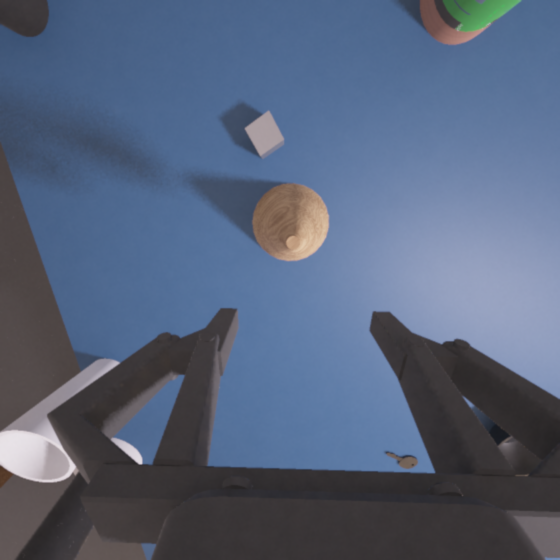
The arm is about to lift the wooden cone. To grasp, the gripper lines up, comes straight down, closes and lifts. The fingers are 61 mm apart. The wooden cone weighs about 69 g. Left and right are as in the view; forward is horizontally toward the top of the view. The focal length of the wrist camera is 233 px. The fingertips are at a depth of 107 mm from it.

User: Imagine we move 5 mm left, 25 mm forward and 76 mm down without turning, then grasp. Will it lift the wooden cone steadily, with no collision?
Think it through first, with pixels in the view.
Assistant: Open fingertips: [249, 233] and [333, 235]
Their height above the table: 51 mm
Way in: clear.
The fingers overlap it by 27 mm from their tips.
Width at the pads: 29 mm
Once gripped, the pads press on it about 20° from head-on.
Weight: about 69 g
Center of mass: [291, 228], 0 mm horizontally from the middle of where it's gripped
The pads can hold that.
Answer: Yes

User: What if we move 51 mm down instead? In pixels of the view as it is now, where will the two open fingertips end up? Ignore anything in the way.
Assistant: [252, 278] and [344, 280]

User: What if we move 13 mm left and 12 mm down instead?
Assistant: [217, 306] and [337, 308]

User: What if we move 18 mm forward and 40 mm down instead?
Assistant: [248, 257] and [352, 259]

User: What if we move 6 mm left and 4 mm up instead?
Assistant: [224, 322] and [360, 325]
